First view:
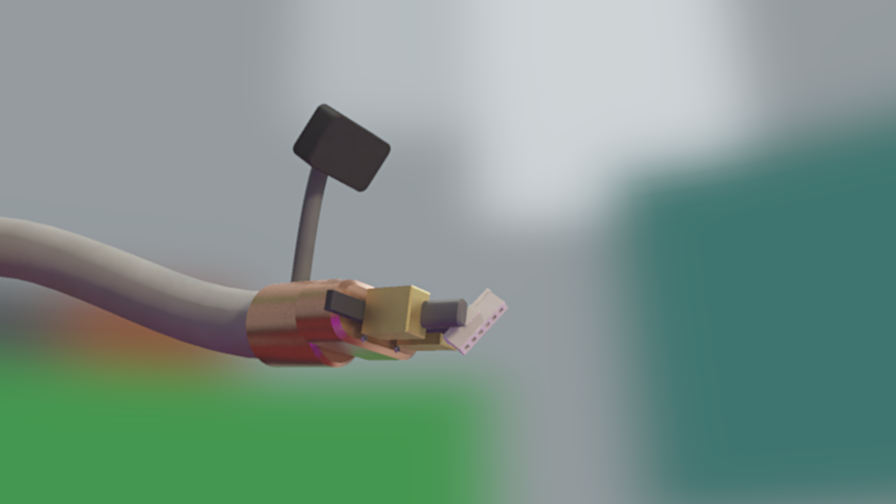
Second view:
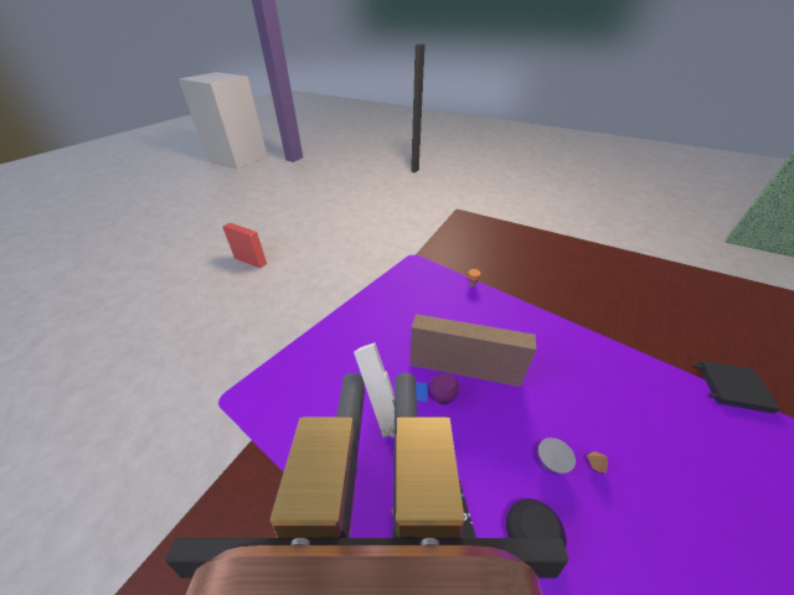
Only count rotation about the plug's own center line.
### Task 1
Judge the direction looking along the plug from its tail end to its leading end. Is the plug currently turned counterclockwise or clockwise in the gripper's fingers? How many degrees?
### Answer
19° counterclockwise

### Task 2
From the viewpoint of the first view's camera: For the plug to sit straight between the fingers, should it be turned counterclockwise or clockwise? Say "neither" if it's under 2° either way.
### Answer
counterclockwise

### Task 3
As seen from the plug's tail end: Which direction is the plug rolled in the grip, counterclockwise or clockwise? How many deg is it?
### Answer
19° counterclockwise

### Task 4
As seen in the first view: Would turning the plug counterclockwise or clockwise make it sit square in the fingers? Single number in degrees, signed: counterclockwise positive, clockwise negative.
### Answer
+19
